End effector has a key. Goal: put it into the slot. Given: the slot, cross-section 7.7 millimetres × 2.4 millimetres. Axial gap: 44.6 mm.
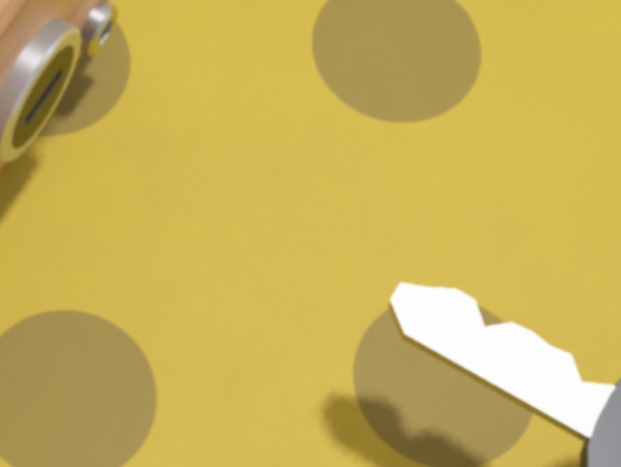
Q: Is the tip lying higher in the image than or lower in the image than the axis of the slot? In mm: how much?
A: 0.0 mm

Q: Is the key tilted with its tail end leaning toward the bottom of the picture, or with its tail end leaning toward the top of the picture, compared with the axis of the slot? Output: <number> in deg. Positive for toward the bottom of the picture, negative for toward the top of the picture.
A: 0
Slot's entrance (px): (43, 97)
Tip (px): (394, 294)
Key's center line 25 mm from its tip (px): (607, 413)
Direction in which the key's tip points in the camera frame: [-0.84, -0.49, 0.22]
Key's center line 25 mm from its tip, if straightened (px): (606, 414)
